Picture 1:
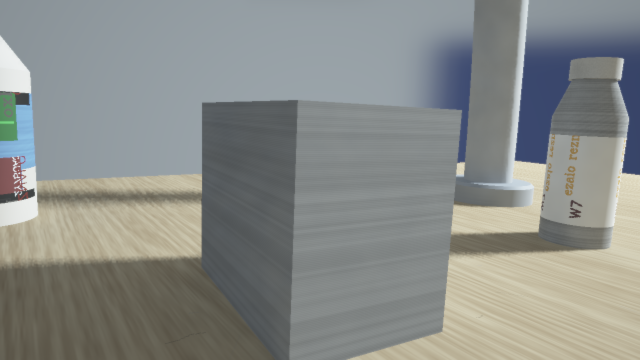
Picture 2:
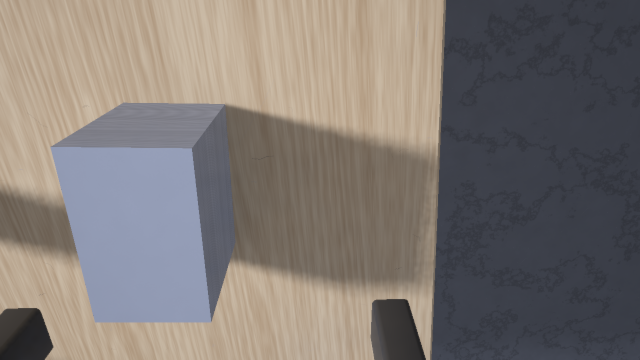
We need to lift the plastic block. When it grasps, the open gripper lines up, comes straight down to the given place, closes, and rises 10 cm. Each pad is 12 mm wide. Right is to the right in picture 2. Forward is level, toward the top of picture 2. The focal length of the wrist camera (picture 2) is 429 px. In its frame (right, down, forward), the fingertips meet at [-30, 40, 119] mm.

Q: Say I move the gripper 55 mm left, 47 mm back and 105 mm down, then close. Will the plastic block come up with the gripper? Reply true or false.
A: true

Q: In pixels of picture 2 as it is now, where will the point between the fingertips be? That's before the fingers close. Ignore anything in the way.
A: [159, 253]

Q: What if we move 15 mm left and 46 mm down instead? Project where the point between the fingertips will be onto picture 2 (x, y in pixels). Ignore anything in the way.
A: [196, 236]
